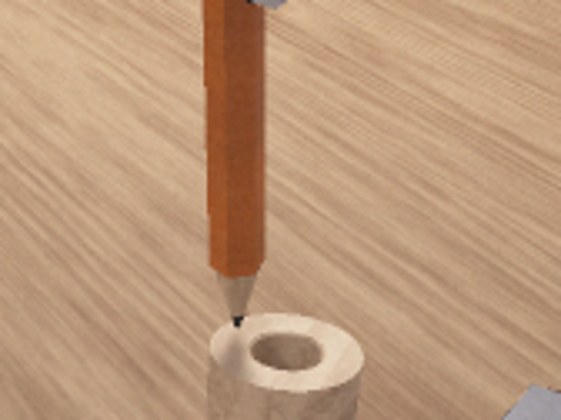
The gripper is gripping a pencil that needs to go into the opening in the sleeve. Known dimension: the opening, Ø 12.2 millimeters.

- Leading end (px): (237, 327)
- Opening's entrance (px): (286, 350)
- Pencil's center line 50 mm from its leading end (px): (234, 59)
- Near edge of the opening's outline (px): (285, 369)
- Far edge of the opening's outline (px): (287, 332)
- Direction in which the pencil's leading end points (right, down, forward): [-0.01, 0.79, 0.62]
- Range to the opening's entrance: 23.1 cm
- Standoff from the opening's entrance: 1.2 mm
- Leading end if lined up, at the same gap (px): (287, 344)
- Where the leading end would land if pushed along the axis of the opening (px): (237, 333)

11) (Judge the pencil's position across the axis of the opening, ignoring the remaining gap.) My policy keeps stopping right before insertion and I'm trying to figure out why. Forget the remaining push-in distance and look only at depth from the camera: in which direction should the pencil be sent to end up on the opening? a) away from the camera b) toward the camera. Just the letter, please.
b

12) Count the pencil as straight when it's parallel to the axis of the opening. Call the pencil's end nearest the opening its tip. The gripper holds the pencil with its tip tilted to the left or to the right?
The tip is tilted to the right.

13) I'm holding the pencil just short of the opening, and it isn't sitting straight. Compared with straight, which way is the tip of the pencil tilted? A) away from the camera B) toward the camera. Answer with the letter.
A

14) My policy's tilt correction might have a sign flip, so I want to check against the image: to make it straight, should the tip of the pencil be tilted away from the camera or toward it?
The tip should be tilted toward the camera.
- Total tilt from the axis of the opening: 10 degrees
